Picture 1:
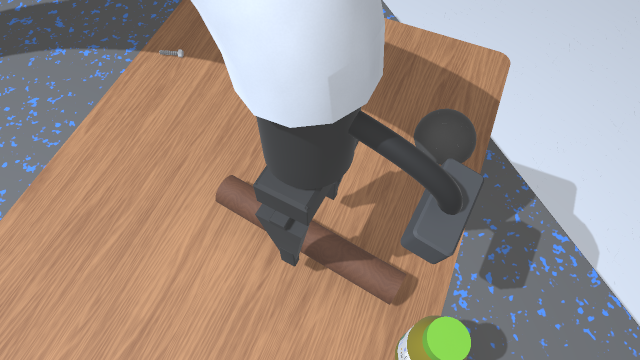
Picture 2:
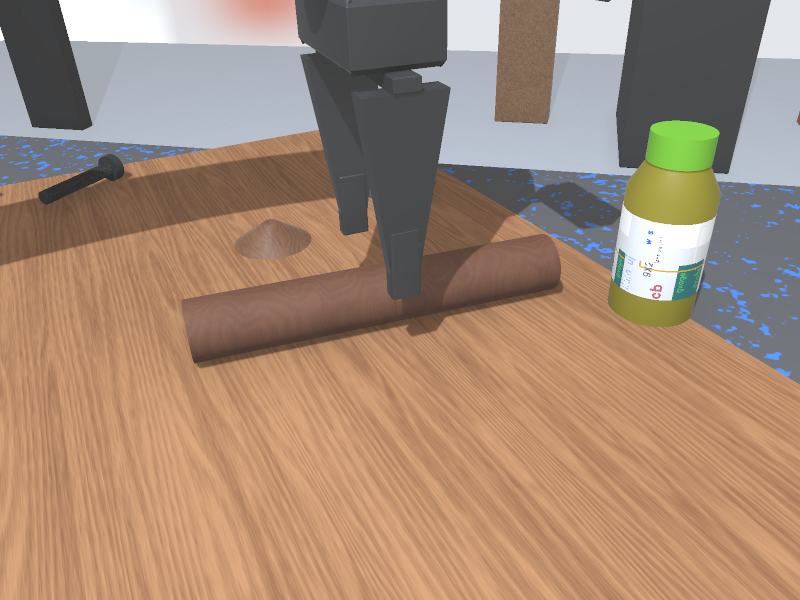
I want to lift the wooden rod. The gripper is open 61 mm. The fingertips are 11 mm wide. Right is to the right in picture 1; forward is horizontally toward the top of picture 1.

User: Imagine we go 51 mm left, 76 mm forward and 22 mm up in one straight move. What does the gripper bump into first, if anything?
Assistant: Nothing
